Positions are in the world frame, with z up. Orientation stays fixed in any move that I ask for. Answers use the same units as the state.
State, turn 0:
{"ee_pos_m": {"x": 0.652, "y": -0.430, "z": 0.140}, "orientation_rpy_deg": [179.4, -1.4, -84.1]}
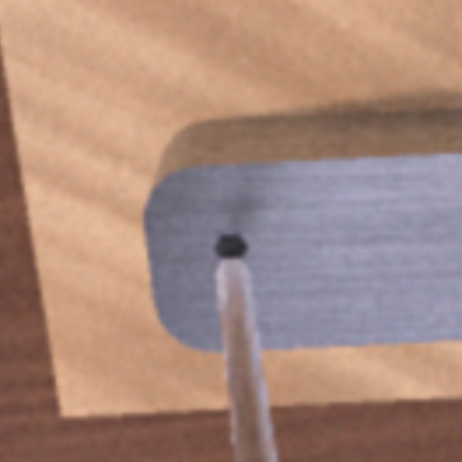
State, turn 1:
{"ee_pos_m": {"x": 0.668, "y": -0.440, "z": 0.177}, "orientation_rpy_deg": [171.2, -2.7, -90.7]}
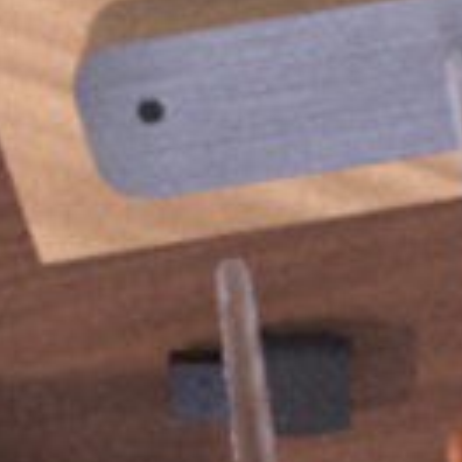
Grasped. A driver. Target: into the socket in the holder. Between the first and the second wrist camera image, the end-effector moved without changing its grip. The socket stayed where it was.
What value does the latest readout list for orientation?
[171.2, -2.7, -90.7]
